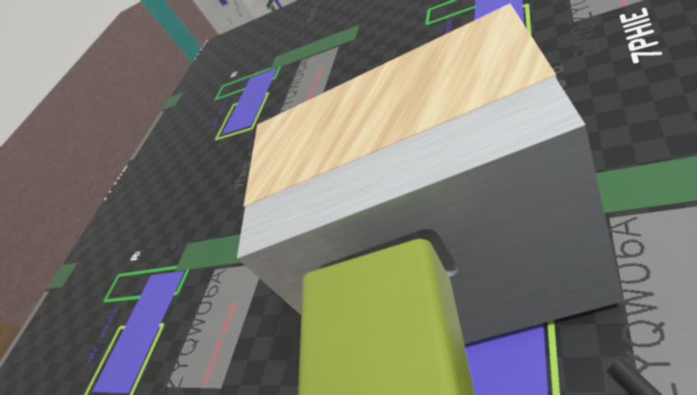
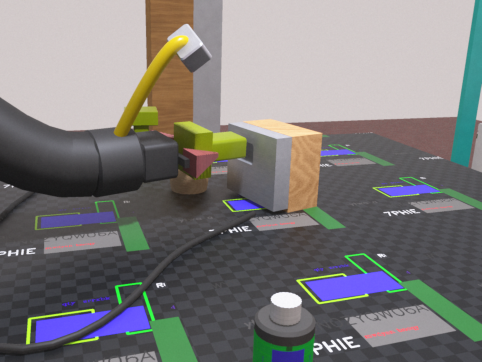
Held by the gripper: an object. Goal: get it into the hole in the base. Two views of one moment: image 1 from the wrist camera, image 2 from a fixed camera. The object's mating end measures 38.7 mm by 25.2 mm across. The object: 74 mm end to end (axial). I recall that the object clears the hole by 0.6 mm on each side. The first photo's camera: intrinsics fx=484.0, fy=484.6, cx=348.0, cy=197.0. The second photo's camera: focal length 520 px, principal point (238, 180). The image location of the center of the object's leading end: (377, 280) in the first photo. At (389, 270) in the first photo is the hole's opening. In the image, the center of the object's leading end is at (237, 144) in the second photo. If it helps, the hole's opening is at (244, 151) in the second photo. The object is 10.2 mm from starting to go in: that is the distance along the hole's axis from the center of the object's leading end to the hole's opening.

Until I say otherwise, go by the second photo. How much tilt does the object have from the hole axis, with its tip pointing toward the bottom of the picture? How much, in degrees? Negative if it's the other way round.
0

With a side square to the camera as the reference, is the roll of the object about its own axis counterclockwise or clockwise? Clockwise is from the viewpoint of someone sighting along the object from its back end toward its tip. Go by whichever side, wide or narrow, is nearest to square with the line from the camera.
clockwise

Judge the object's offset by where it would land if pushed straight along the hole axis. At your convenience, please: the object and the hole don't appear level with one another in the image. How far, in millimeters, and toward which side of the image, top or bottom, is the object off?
Toward the top, 9.7 mm

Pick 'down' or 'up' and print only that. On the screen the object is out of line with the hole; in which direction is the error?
up

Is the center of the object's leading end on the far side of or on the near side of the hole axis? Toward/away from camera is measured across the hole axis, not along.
near side

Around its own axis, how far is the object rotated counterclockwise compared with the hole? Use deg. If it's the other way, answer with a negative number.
-3

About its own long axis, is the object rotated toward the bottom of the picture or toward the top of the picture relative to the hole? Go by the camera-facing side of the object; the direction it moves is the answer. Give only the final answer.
down
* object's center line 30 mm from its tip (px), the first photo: (386, 380)
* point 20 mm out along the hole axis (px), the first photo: (395, 326)
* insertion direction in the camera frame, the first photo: [-0.03, -0.70, 0.71]
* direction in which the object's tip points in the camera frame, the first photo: [-0.03, -0.70, 0.71]
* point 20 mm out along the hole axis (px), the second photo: (230, 153)
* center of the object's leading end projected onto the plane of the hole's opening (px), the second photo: (244, 143)
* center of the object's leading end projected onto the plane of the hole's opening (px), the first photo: (375, 253)
